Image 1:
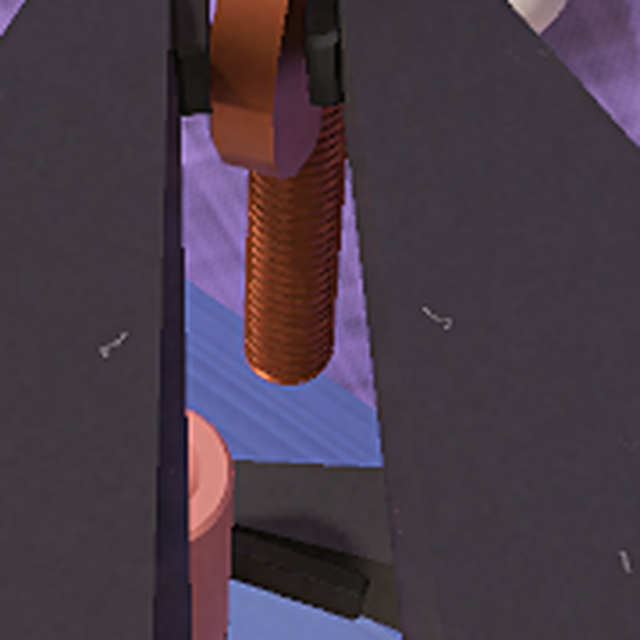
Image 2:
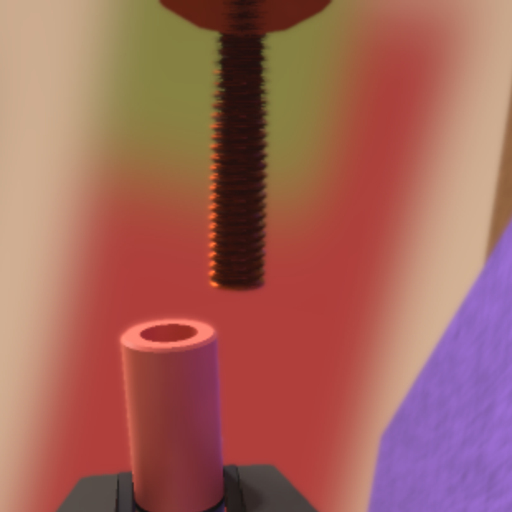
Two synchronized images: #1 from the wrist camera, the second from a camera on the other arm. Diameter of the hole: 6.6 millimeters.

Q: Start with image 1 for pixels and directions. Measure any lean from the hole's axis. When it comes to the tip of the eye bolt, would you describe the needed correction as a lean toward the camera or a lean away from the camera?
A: Away
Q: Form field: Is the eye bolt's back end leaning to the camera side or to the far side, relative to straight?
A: The back end leans 3° to the far side.
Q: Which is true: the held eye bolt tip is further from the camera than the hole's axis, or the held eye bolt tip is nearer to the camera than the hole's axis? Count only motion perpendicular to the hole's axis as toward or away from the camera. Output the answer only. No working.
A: further
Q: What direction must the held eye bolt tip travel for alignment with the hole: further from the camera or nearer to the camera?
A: nearer
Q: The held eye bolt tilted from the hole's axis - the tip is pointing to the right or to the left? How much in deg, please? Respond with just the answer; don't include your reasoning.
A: 0 degrees
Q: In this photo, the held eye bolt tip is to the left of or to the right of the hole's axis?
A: right
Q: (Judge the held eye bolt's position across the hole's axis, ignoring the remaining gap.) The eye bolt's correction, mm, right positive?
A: -9 mm
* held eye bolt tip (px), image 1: (288, 349)
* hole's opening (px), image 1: (151, 471)
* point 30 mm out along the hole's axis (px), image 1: (147, 191)
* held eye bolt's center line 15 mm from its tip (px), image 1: (295, 199)
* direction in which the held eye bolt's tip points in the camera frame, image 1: [-0.05, 0.78, 0.62]
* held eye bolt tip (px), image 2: (236, 284)
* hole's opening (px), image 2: (168, 332)
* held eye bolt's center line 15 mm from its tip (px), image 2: (239, 131)
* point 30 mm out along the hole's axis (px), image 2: (149, 40)
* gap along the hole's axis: 7 mm
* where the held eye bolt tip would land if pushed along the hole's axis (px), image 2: (239, 349)
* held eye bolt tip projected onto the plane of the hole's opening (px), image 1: (284, 407)
